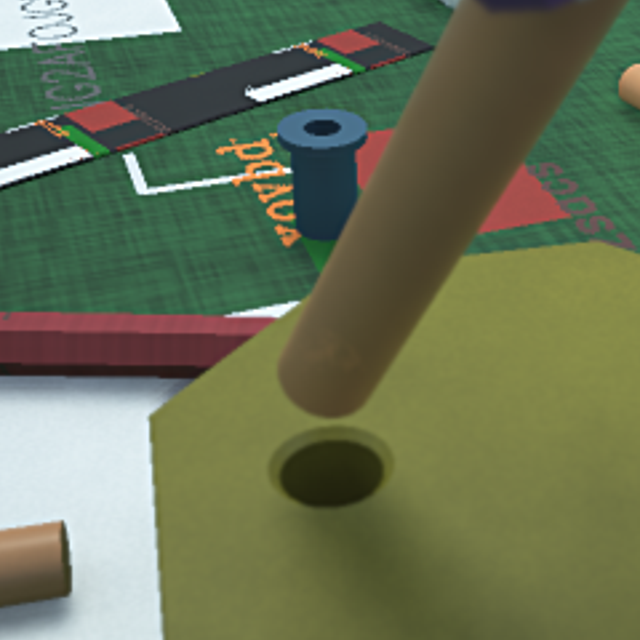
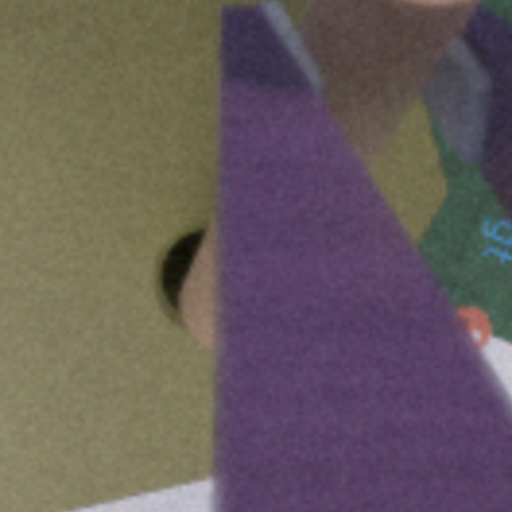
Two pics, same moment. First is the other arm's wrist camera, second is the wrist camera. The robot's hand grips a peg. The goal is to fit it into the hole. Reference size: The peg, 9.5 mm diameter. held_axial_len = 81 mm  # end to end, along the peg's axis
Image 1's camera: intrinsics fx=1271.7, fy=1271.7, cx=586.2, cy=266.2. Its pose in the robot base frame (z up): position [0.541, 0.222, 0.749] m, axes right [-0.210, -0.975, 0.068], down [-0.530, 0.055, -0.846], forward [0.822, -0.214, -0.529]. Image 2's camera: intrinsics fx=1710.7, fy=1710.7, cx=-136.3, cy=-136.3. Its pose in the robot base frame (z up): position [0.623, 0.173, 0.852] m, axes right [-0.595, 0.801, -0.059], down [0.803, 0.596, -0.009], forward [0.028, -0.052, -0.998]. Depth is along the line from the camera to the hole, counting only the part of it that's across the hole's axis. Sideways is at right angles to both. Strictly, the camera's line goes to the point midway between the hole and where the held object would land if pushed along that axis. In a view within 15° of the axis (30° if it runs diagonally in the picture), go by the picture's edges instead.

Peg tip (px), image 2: (226, 306)
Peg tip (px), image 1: (326, 374)
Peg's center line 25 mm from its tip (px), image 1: (408, 231)
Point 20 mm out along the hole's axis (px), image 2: (239, 327)
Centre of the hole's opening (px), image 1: (331, 465)
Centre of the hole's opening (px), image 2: (210, 279)
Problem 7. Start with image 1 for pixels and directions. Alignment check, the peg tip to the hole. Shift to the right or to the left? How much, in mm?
0 mm
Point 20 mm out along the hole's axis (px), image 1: (323, 300)
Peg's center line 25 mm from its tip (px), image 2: (268, 227)
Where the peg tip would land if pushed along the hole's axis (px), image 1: (331, 464)
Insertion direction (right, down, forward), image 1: [-0.07, 0.85, 0.53]
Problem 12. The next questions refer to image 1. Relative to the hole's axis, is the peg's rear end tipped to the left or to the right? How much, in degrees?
17° right
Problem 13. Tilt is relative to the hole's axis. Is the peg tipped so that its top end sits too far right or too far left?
right
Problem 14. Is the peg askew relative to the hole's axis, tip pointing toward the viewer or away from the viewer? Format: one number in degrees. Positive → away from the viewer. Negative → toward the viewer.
25
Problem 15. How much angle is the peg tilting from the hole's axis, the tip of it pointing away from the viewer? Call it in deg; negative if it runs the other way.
25
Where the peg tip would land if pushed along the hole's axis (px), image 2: (210, 280)
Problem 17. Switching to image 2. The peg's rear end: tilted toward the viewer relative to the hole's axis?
Yes
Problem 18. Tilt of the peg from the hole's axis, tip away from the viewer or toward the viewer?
Away
